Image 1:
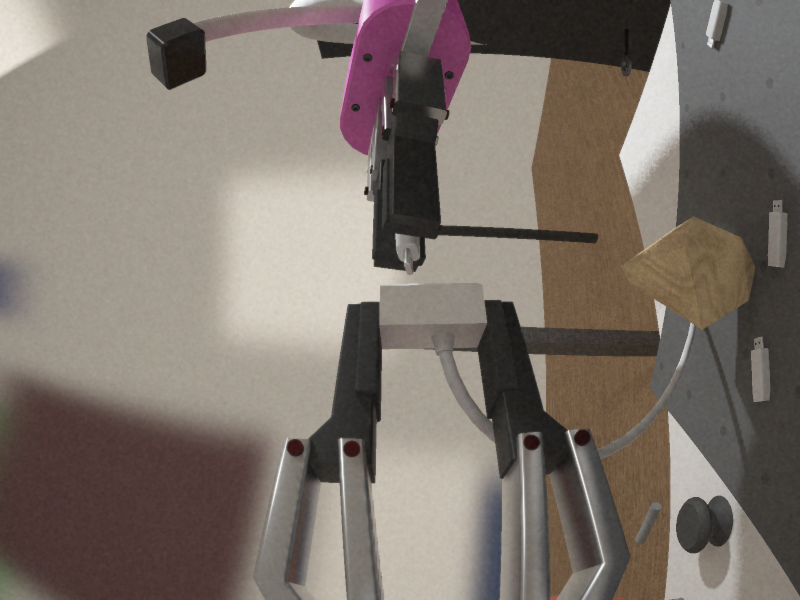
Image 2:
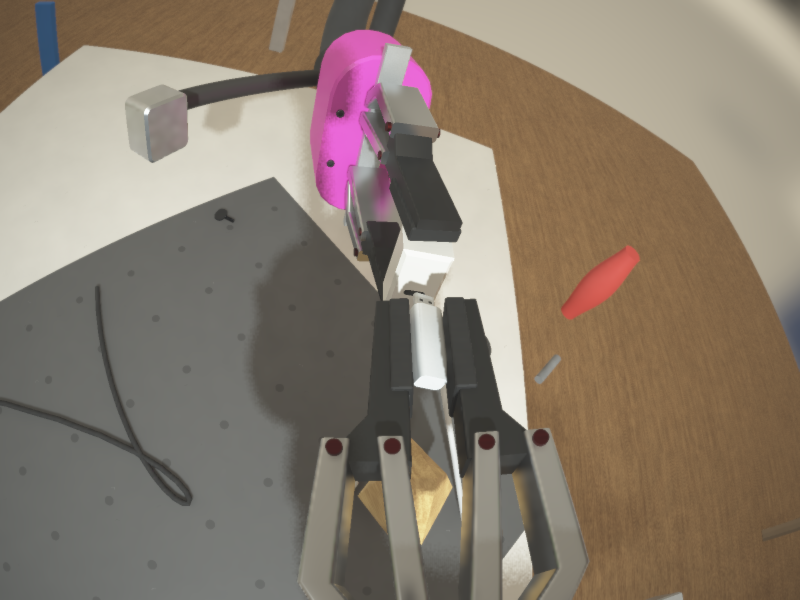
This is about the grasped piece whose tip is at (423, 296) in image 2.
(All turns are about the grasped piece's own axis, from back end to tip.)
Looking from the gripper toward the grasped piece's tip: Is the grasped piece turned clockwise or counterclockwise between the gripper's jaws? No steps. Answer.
Clockwise

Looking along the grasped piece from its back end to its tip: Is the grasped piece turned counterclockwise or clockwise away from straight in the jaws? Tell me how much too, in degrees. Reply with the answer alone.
Clockwise, 25°

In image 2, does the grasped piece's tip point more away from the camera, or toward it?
Away

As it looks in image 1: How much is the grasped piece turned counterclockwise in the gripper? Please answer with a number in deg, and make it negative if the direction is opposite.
25
